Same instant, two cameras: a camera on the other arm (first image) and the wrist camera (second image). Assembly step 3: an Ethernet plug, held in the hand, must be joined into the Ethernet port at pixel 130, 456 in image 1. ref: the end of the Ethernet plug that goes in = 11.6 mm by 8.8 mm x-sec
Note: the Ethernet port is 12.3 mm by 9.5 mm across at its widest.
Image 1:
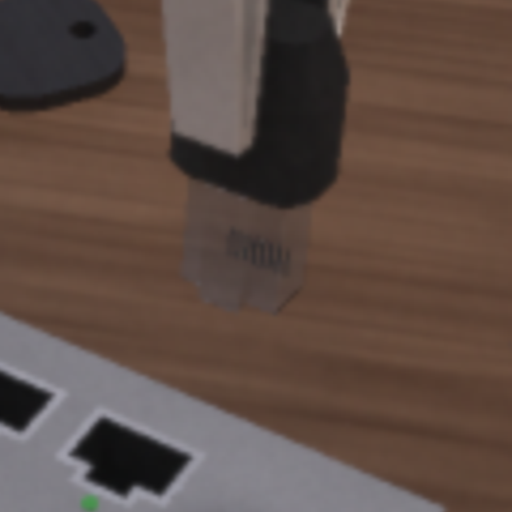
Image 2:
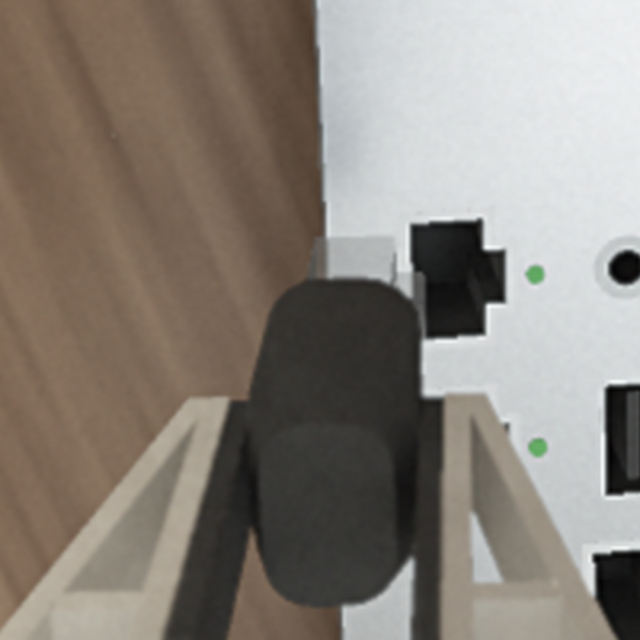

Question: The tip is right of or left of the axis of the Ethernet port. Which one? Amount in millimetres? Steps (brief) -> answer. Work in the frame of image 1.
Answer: Tip at [242, 283], Ethernet port at [130, 456]
Gap along the axis ≈ 22.6 mm
Pushed straight in, it lands at [234, 427]
Its miss has a component of 102.2 px right
Scale that way ≈ 8.78 px/mm
Offset = 102.2 / 8.78 = 11.6 mm
Answer: 11.6 mm right
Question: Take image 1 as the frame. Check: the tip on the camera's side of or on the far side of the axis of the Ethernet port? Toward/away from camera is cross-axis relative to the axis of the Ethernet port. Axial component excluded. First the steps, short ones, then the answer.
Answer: Image 1: tip at [242, 283], Ethernet port at [130, 456]
Image 2: tip at [358, 300], Ethernet port at [448, 279]
Let g be the gap along the axis, d the offset away from image 1's camera, and s the offset to the right in image 1
s ≈ 11.6 mm
In image 1 it looks 18.9 mm out along the axis: 0.68 g + 0.73 d - 0.02 s = 18.9
In image 2 it looks -7.7 mm across the axis (right is positive): -0.97 d - 0.24 s = -7.7
Solving: g = 22.7 mm, d = 5.1 mm
Answer: far side
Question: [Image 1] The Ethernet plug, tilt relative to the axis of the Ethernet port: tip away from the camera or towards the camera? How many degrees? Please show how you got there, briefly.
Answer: If it were straight, the Ethernet plug would be seen about 47° from end-on
It's seen about 54° from end-on
Its rear end leans 54 - 47 = 7° away from the camera, so its tip points towards the camera
Answer: 7 degrees towards
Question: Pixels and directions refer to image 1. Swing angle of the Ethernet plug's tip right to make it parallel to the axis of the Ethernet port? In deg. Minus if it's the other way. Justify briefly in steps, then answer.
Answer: Tip at [242, 283]
10 mm back along its center line: [249, 207]
If it were straight, that would be at [246, 214]
The difference has a component of 3.1 px right
At about 9.45 px/mm, that's 3.1 / 9.45 = 0.3 mm
Its rear end leans asin(0.3 / 10) = 2° that way, so its tip points left
Answer: 2
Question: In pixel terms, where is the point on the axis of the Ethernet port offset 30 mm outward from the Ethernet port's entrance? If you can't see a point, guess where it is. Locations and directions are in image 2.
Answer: [491, 415]
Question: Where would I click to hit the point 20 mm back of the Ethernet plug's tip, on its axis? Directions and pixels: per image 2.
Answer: [342, 414]
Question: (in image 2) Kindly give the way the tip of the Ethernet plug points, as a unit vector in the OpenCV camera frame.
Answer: [-0.01, -0.23, 0.97]
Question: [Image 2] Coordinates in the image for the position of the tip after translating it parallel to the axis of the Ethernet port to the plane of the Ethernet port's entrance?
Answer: [343, 211]
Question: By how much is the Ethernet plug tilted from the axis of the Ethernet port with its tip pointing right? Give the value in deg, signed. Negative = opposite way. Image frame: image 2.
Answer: 7
